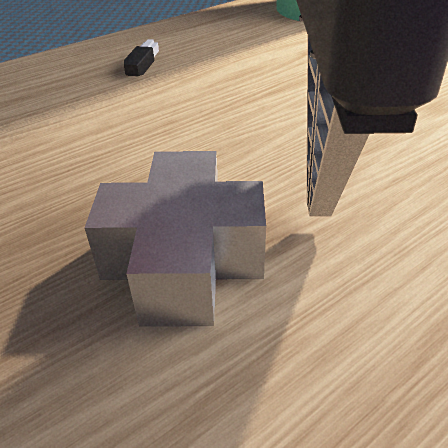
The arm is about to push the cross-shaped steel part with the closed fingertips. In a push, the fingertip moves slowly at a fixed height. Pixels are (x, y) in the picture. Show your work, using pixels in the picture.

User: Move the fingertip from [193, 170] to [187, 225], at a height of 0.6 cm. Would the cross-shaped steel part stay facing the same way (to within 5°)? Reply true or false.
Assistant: Center of mass: [181, 230]
Looking along the push, its line passes 0.1 cm left of the center of mass.
That leaves almost no lever to turn it.
Answer: true
